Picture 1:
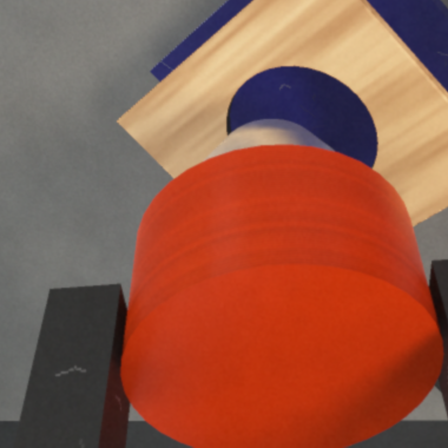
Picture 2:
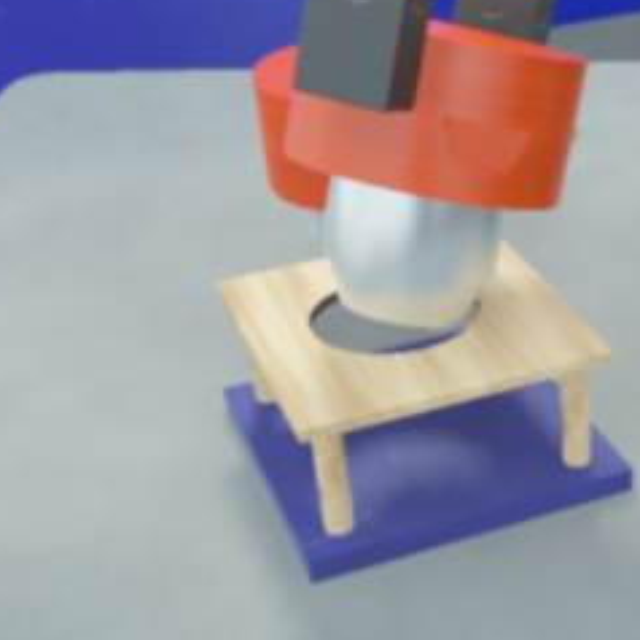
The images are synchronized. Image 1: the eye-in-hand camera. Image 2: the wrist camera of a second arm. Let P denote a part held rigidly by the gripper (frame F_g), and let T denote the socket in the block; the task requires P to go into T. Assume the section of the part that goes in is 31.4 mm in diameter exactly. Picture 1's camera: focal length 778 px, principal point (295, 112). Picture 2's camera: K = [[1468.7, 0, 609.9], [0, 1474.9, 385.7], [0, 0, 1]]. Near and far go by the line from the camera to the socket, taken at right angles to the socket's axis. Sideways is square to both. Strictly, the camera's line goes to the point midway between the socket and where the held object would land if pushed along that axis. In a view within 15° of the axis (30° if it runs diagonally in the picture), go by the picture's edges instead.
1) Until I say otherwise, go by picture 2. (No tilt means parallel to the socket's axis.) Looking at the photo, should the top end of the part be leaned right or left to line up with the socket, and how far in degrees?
Left, 16°

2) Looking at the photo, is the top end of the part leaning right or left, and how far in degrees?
Right, 16°

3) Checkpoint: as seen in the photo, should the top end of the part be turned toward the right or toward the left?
left

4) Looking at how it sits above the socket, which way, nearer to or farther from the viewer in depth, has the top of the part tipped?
Away from the viewer

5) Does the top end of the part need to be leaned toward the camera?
Yes

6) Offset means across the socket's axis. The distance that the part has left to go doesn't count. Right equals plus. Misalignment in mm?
1.0 mm

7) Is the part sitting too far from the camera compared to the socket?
No

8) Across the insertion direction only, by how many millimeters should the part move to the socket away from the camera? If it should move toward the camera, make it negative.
+6.6 mm

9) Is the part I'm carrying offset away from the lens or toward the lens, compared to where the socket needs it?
It's offset toward the lens.
